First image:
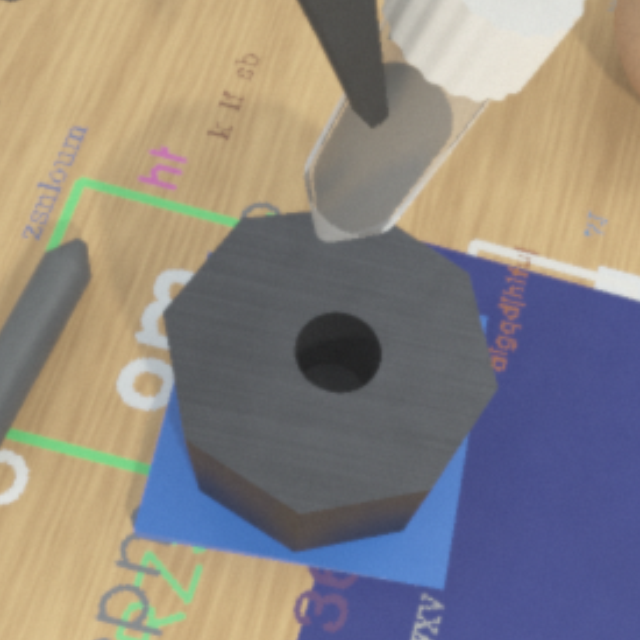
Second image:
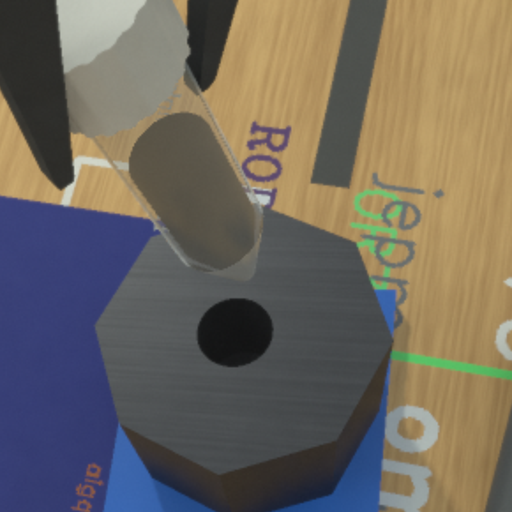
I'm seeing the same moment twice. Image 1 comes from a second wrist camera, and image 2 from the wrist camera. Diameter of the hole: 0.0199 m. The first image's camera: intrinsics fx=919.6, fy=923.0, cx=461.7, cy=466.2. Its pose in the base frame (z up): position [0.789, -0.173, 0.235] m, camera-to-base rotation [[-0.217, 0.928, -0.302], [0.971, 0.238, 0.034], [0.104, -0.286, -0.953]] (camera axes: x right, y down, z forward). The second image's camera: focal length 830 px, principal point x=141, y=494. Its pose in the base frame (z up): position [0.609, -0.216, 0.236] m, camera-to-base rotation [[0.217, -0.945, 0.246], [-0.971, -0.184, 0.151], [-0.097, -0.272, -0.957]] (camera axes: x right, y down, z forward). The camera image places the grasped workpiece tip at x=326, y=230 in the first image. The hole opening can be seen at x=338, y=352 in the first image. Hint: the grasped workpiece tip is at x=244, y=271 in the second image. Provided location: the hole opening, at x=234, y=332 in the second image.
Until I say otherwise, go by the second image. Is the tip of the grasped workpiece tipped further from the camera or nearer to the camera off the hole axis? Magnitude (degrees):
2 degrees nearer
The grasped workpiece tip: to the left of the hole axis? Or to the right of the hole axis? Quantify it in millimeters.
4.5 mm right
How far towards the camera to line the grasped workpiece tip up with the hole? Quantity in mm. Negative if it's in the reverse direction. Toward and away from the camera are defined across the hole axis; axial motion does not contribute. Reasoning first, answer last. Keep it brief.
The second image: tip at x=244, y=271, hole at x=234, y=332
The first image: tip at x=326, y=230, hole at x=338, y=352
Let g be the gap along the axis, d the offset away from the second image's camera, and s the offset to the right in the second image
s ≈ 4.5 mm
In the second image it looks 11.8 mm out along the axis: 0.47 g + 0.88 d - 0.02 s = 11.8
In the first image it looks 21.8 mm out along the axis: 0.39 g - 0.89 d - 0.22 s = 21.8
Solving: g = 40.2 mm, d = -8.0 mm
So: -8.0
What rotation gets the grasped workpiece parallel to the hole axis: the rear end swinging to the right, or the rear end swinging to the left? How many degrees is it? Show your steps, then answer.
Tip at x=244, y=271
50 mm back along its center line: x=145, y=113
If it were straight, that would be at x=220, y=98
The difference has a component of 76.8 px to the left
At about 6.47 px/mm, that's 76.8 / 6.47 = 11.9 mm
Its rear end leans asin(11.9 / 50) = 14° that way, so its tip points to the right
So: 14 degrees right
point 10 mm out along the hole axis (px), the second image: x=231, y=313
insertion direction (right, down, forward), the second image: [0.19, 0.28, 0.94]
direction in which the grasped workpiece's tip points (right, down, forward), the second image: [0.42, 0.27, 0.87]
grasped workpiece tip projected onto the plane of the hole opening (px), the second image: x=256, y=356
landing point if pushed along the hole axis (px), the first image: x=316, y=320
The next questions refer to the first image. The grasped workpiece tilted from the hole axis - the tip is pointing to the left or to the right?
left
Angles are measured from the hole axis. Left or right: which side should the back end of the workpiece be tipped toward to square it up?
Left
